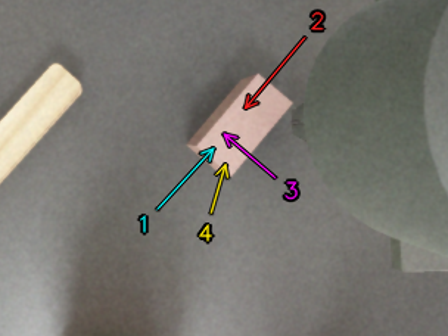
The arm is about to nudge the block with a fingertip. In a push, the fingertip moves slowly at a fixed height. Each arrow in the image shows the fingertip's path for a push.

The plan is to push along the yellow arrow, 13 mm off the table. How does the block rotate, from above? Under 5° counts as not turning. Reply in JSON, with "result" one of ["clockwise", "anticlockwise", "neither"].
{"result": "neither"}

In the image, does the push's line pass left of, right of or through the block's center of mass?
Through it

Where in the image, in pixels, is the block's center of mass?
(236, 124)

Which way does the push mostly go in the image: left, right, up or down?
up

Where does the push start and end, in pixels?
From (211, 213) to (225, 164)
